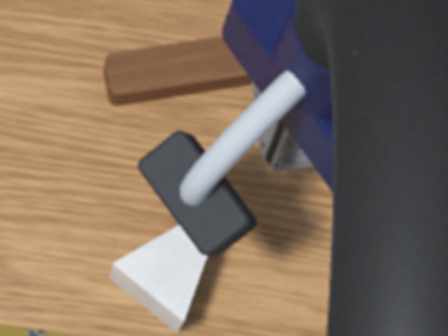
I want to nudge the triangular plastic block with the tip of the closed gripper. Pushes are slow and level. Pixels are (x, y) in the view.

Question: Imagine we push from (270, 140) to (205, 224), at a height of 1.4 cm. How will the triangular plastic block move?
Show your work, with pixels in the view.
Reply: In the view, it goes mostly down.
The center of mass is at (171, 267).
The push's line passes through the center of mass.
Pushing down, through the center of mass, slides it with almost no turn.
Answer: It slides along with almost no turn.
